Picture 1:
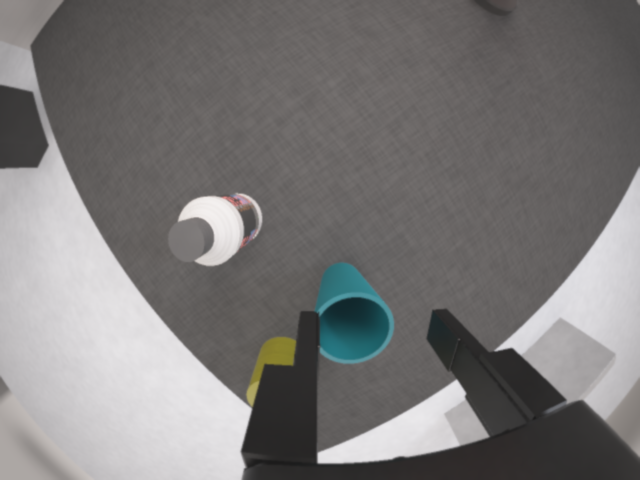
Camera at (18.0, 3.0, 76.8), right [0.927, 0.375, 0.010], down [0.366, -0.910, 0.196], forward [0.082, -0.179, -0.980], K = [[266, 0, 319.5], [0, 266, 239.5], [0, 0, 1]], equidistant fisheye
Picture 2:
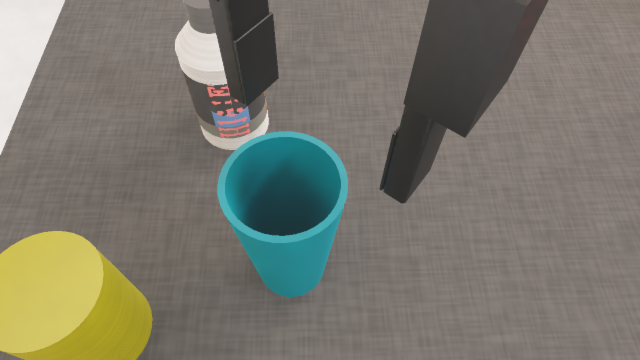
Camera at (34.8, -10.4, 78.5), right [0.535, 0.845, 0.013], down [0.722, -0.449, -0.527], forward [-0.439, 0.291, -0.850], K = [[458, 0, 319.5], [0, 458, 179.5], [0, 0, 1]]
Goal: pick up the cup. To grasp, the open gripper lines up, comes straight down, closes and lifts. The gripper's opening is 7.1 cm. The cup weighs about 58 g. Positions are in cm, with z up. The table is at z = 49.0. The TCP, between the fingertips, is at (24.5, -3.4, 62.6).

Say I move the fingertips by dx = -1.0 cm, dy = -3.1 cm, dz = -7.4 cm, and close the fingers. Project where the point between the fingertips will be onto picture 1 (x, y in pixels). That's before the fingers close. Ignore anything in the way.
(335, 310)

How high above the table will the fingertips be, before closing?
6.3 cm

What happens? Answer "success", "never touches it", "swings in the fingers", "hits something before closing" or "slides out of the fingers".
hits something before closing
